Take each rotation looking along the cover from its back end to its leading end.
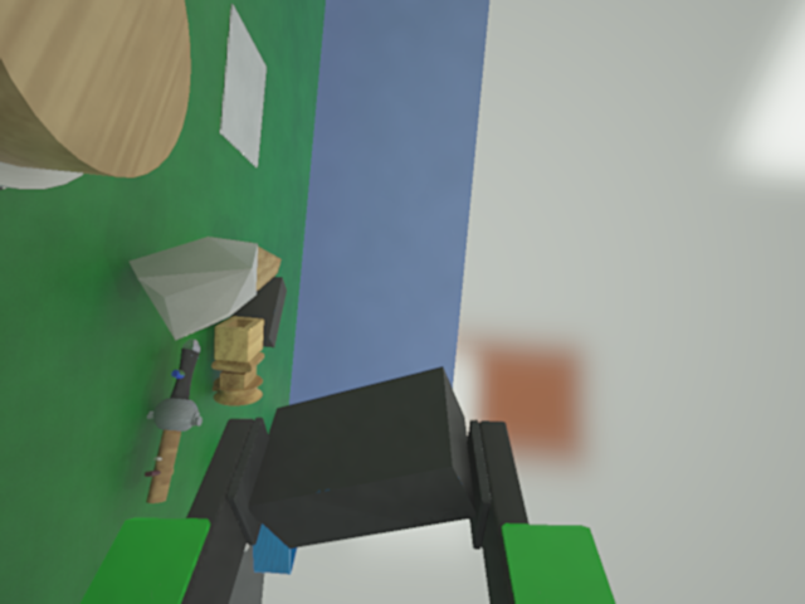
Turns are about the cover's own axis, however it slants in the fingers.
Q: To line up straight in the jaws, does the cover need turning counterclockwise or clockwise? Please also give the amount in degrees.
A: clockwise, 19.9°
